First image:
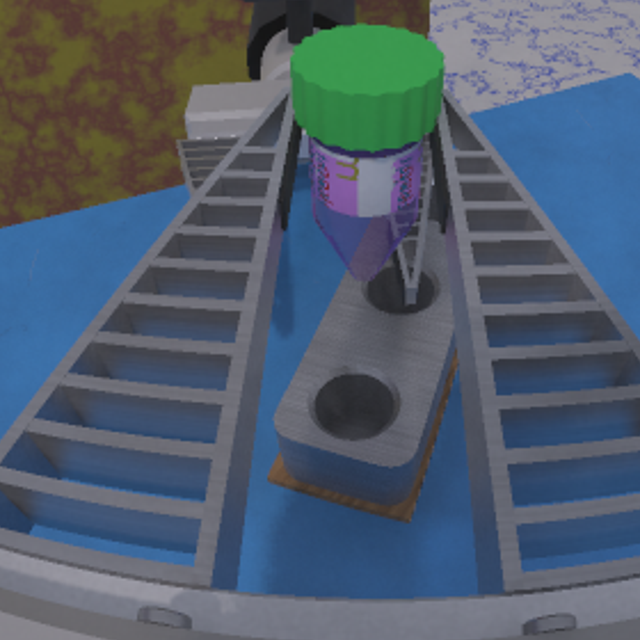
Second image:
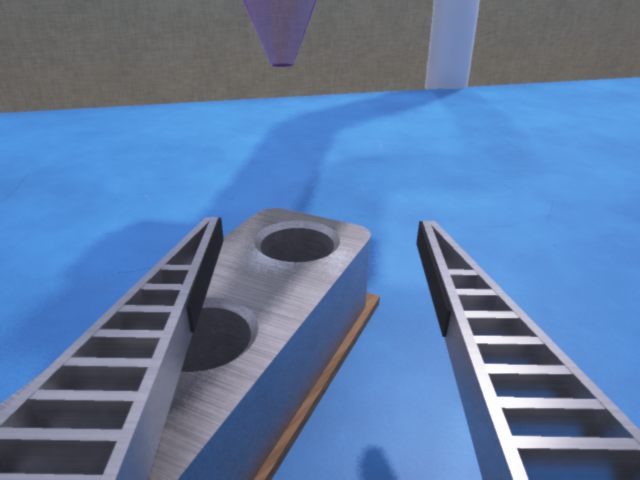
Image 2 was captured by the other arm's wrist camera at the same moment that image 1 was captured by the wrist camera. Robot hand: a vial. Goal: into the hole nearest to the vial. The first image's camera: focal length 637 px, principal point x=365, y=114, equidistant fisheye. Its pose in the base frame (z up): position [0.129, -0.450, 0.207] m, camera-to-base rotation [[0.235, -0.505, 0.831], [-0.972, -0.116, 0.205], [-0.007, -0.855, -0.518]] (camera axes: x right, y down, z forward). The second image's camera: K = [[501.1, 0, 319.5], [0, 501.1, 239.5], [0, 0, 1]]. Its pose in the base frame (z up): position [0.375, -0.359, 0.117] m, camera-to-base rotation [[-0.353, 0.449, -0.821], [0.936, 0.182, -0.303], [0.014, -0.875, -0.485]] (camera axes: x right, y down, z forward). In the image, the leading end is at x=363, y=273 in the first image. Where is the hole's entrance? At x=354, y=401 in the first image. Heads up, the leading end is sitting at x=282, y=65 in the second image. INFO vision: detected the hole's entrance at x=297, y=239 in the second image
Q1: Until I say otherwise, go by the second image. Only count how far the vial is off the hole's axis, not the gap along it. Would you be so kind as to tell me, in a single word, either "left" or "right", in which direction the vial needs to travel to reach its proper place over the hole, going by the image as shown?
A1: right
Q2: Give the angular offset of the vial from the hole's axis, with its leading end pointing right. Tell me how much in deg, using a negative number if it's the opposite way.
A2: 1
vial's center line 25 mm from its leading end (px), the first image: x=365, y=197
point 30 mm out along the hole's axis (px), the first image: x=351, y=344
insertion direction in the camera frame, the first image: [0.01, 0.86, 0.52]
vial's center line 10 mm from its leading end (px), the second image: x=280, y=27
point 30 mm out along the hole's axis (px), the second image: x=296, y=155
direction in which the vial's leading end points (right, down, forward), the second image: [0.00, 0.89, 0.46]
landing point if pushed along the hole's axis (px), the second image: x=286, y=241
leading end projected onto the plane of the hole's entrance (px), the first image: x=365, y=397
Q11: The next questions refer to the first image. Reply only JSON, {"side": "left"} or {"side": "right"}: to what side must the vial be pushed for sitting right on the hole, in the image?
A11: {"side": "left"}
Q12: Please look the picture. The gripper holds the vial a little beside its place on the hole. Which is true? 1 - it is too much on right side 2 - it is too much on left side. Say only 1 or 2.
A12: 1
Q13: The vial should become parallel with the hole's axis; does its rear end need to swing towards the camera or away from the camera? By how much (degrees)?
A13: 1° away
